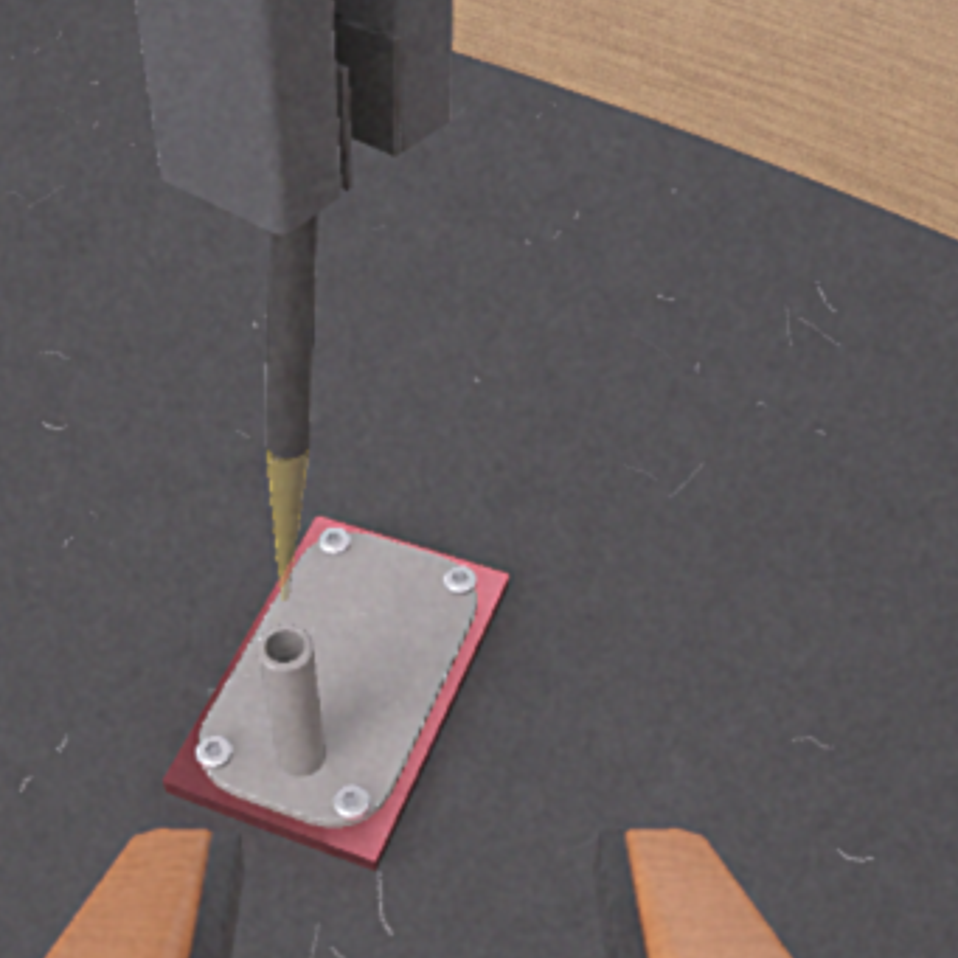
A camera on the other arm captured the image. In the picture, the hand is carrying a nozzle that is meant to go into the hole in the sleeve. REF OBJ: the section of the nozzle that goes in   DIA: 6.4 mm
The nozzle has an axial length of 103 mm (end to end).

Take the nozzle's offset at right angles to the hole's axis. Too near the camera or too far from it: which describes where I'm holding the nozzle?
Too far from it.

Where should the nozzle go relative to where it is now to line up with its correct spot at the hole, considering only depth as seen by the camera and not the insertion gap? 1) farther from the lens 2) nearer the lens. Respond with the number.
2

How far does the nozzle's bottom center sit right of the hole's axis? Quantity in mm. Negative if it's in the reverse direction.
1

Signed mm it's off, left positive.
-1 mm

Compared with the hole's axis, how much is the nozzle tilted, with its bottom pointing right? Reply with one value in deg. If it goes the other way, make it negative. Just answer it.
-5.9

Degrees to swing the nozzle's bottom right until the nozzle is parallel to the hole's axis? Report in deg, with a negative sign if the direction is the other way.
5.9

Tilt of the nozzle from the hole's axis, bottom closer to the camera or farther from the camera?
Closer

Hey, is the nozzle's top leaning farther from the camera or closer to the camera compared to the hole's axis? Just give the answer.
Farther

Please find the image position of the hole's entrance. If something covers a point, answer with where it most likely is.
(284, 646)

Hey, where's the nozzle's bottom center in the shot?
(285, 599)

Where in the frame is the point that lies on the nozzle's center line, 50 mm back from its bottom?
(290, 352)

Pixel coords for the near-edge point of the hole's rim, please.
(287, 662)

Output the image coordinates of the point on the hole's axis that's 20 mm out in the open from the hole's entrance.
(274, 571)

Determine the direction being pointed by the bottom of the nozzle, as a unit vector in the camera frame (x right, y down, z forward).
[-0.08, 0.70, 0.71]

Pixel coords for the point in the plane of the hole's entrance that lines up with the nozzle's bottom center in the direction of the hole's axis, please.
(289, 630)
